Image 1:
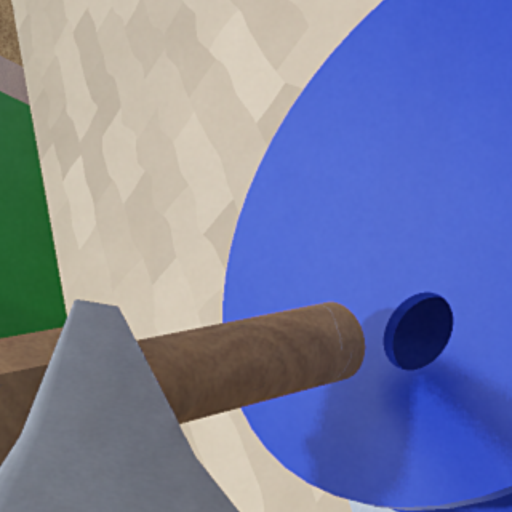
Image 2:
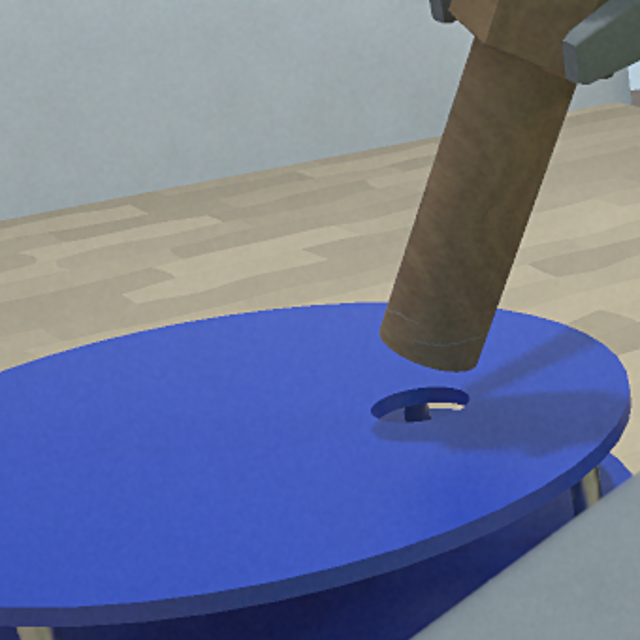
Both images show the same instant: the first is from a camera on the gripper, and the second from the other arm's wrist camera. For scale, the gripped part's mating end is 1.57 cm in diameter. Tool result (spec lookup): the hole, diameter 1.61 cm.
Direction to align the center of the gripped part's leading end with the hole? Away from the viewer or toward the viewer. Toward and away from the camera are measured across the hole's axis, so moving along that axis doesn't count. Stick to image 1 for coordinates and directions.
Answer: Toward
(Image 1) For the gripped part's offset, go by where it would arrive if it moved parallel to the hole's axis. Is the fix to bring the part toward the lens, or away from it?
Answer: Toward the lens, 5.8 mm.
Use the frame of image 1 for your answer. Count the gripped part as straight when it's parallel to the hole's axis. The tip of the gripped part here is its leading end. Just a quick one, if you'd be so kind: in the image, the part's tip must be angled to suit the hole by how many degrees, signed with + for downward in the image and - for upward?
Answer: +25°
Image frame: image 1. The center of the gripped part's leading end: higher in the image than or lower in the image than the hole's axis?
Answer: Lower
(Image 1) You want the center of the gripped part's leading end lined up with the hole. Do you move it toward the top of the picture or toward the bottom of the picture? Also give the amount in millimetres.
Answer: Up, 8.2 mm
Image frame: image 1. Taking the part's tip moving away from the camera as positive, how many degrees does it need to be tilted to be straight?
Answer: -10°
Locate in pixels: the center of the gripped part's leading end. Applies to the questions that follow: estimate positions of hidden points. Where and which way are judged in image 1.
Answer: [333, 341]
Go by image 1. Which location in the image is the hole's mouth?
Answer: [416, 331]
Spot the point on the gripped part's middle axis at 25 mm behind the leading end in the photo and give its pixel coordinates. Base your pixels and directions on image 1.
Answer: [235, 364]
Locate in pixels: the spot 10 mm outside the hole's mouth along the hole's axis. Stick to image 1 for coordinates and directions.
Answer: [382, 315]
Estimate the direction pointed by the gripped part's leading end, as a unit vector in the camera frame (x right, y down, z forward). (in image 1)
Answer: [0.86, -0.18, 0.48]
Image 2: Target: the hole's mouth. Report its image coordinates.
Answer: [420, 404]
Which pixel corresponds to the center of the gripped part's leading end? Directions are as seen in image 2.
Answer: [429, 346]
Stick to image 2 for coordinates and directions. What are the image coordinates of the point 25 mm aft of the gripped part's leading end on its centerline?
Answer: [477, 203]
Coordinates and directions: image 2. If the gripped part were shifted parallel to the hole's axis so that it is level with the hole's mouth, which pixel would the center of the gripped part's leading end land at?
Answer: [442, 421]
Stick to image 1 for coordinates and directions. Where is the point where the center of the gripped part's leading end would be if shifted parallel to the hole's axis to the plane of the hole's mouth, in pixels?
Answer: [377, 359]
